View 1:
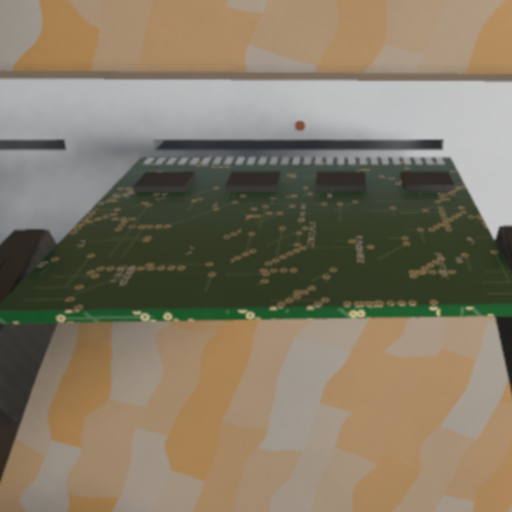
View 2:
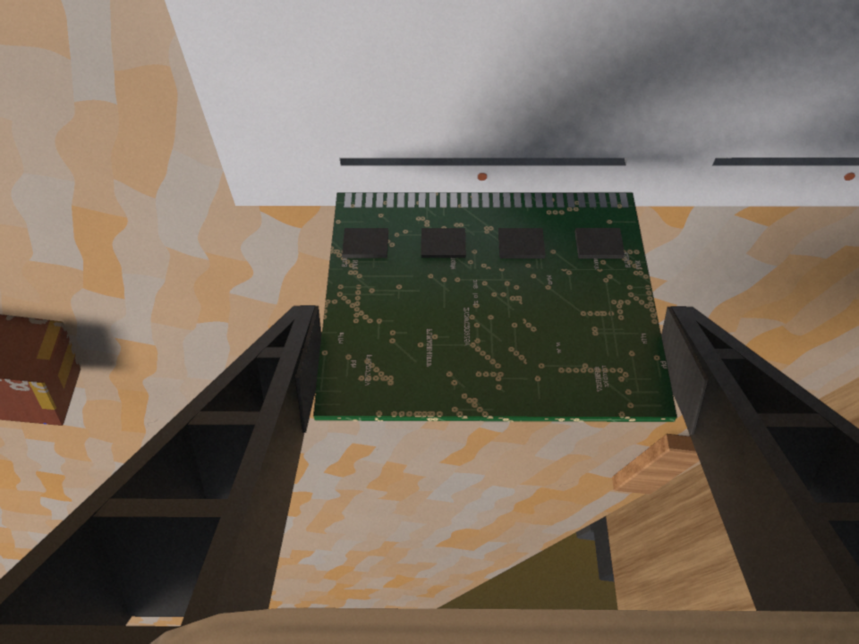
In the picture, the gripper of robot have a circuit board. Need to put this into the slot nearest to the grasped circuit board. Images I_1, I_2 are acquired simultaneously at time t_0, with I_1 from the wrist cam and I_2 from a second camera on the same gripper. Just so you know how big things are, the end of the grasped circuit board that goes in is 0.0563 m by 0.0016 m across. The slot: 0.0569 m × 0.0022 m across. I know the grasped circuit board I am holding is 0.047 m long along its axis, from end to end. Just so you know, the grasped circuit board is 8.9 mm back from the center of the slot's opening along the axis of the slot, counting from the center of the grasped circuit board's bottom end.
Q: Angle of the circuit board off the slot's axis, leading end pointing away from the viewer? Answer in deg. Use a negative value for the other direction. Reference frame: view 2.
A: 0
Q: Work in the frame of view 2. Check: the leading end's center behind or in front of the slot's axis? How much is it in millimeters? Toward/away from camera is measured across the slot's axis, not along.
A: 0 mm
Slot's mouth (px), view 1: (300, 144)
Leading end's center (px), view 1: (298, 160)
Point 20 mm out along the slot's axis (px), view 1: (292, 182)
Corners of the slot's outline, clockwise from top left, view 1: (155, 139), (442, 139), (441, 149), (156, 149)
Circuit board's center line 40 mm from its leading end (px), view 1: (274, 277)
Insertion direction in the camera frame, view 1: [-0.05, -0.36, 0.93]
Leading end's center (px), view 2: (484, 194)
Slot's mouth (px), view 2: (483, 161)
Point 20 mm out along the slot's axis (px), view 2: (486, 240)
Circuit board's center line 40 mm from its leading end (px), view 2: (492, 378)
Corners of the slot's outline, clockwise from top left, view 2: (340, 157), (627, 157), (624, 165), (341, 166)
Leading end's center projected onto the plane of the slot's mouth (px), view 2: (482, 161)
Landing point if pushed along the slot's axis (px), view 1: (301, 145)
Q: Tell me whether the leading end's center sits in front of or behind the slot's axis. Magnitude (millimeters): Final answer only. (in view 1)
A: 0 mm
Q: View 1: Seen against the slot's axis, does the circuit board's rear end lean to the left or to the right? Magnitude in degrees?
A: 0°
